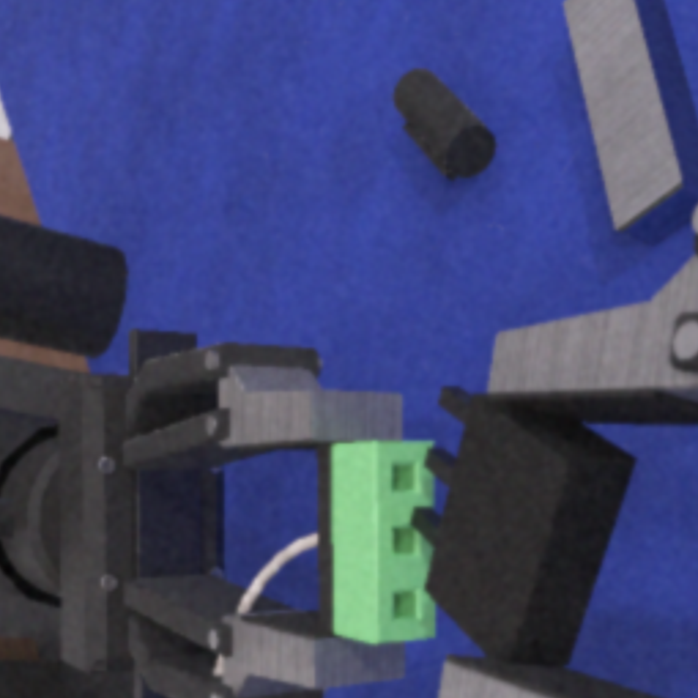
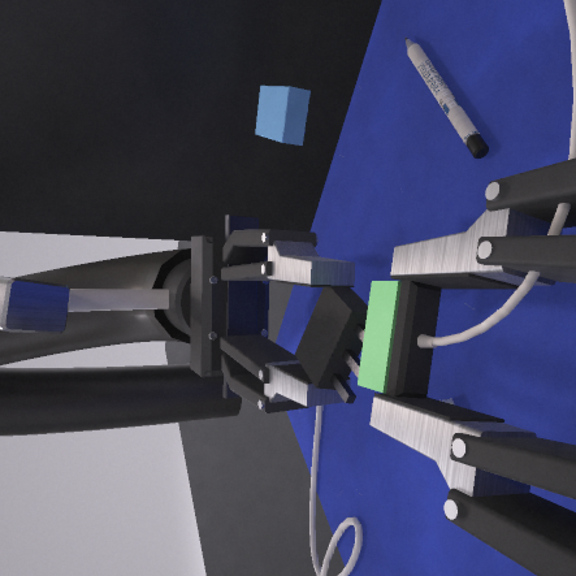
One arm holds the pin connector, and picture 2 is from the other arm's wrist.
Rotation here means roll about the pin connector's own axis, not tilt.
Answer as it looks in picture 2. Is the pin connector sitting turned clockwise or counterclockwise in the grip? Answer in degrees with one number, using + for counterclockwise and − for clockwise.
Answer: -12

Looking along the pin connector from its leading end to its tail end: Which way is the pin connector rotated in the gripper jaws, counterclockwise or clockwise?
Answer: clockwise
